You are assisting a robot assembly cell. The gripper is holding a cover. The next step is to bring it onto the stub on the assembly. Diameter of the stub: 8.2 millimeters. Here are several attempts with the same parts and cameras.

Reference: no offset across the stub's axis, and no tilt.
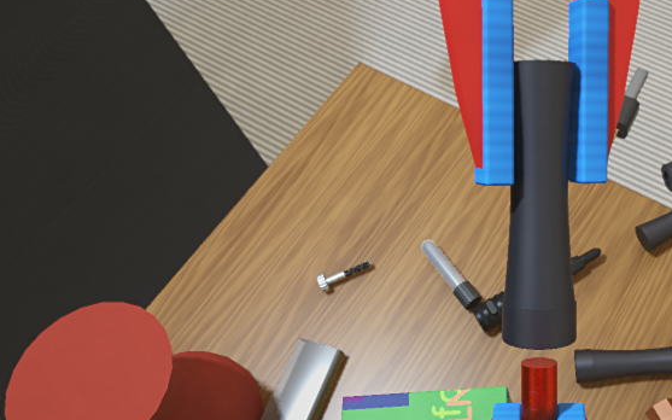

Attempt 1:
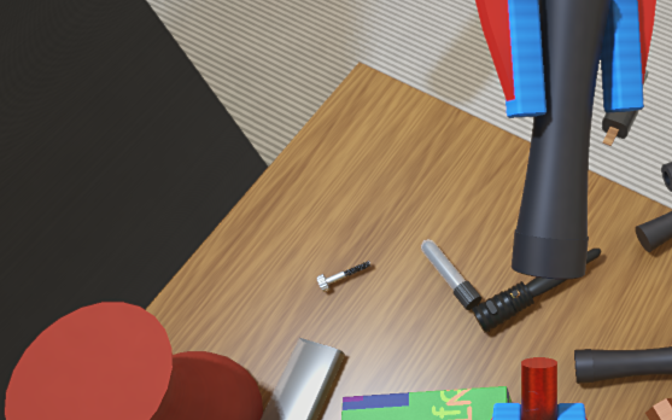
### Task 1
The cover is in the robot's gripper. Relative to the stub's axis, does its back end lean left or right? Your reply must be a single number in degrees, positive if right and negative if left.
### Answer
5
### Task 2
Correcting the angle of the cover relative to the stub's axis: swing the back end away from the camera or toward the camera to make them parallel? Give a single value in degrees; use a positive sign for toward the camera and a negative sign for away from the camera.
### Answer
-1
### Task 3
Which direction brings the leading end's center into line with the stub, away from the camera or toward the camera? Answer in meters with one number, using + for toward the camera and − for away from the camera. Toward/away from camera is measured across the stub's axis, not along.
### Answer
0.001
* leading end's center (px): (548, 271)
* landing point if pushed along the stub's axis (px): (547, 361)

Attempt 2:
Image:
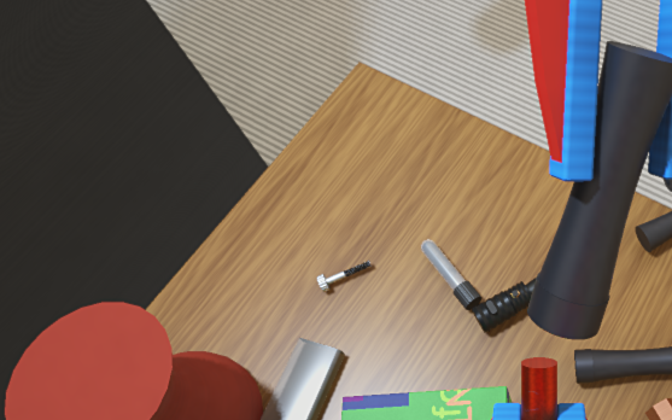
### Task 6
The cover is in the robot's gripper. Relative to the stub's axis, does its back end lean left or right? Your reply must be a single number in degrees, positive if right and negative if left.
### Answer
15
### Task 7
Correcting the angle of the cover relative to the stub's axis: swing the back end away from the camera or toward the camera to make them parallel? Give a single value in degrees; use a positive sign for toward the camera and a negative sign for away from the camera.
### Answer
-14
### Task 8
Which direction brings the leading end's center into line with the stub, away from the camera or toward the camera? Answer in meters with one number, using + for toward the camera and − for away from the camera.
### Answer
0.000
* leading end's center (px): (562, 320)
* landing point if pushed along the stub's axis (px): (562, 362)

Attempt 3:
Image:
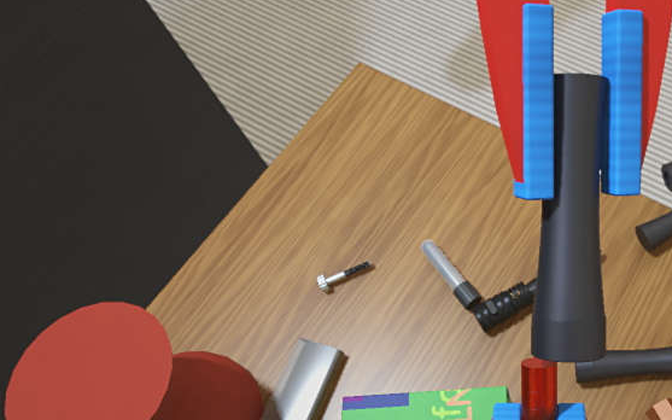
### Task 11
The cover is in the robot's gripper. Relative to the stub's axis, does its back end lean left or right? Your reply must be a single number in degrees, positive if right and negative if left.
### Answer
1
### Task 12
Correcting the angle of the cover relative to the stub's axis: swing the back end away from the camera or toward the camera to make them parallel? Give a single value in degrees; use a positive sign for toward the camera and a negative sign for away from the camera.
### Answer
5
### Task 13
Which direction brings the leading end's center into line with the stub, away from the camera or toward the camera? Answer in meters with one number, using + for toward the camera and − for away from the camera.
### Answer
-0.002
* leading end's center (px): (568, 354)
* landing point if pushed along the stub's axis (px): (568, 365)

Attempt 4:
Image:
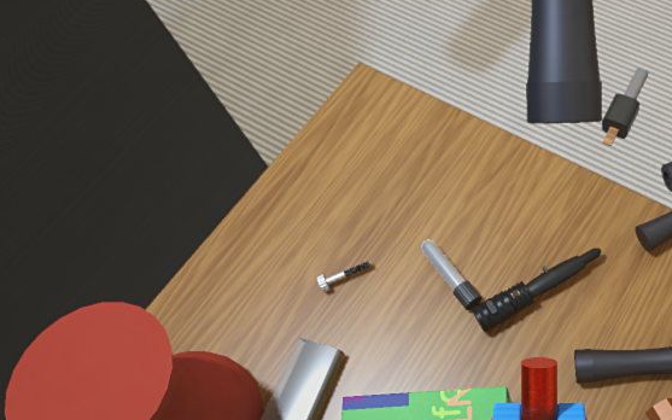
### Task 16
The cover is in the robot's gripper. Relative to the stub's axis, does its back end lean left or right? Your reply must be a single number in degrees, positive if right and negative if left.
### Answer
-1
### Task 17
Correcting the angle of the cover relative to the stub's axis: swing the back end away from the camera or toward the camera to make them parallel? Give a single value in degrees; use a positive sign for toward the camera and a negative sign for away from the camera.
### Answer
-3
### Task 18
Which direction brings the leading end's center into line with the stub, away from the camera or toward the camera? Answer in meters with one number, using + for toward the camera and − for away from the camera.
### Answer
0.002
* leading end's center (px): (564, 122)
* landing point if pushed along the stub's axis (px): (563, 359)

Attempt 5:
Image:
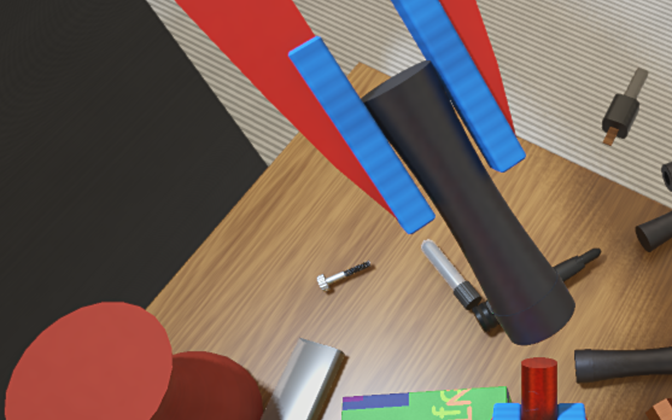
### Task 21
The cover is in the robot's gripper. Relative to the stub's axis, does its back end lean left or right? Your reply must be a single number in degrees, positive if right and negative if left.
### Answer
-28
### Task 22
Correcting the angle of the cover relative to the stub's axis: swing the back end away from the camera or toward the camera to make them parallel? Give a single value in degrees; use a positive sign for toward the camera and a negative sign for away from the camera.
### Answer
-19
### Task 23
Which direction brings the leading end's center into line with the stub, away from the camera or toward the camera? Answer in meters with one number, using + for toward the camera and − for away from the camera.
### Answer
-0.001
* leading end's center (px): (542, 320)
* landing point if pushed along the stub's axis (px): (542, 364)

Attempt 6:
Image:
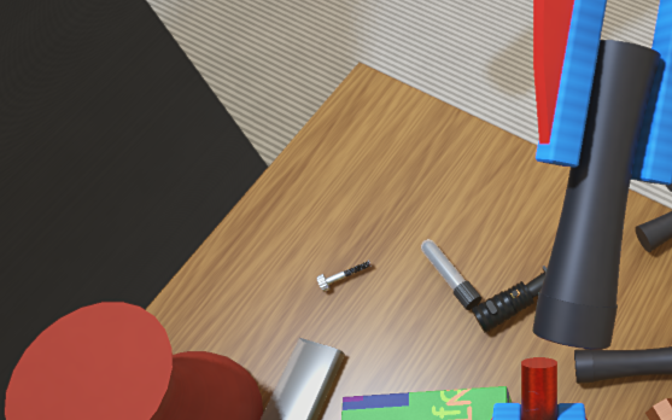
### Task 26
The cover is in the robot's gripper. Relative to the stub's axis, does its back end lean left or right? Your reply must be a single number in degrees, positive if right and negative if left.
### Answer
10
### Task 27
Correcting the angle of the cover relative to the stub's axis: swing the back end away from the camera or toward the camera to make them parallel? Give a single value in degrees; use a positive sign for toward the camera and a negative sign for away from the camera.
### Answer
4
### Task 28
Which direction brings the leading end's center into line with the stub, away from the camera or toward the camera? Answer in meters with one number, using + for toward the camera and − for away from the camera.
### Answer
-0.011
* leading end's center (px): (571, 338)
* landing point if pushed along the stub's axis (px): (571, 378)

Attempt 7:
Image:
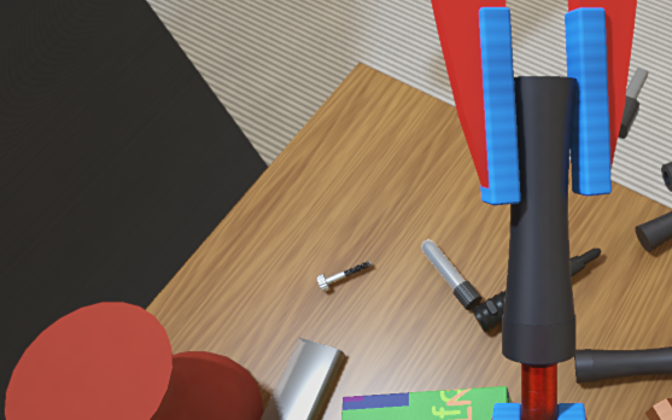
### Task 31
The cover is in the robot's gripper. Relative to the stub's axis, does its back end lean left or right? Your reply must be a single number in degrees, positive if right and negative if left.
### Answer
0
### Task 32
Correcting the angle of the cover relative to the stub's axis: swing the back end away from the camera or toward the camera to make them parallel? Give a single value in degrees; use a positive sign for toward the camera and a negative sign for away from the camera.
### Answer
0
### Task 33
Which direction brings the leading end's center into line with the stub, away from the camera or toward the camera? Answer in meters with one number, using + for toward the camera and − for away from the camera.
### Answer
0.000
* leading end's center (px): (539, 353)
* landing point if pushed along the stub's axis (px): (539, 362)
